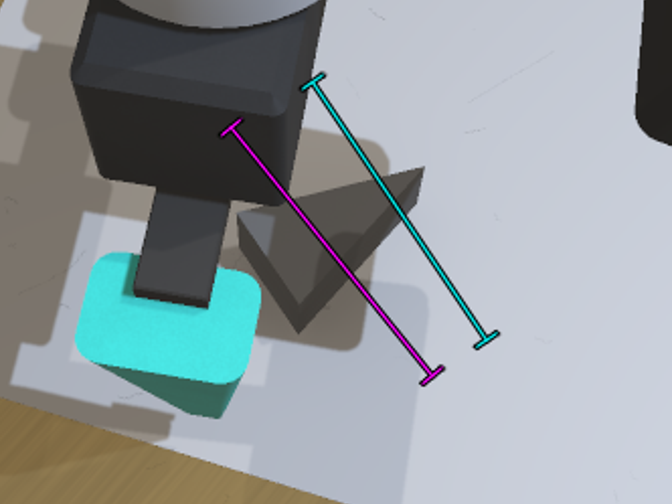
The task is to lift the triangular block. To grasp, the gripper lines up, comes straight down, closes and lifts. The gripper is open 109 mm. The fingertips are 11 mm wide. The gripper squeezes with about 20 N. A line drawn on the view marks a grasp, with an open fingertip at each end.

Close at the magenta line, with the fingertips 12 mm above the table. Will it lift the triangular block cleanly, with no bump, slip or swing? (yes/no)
yes
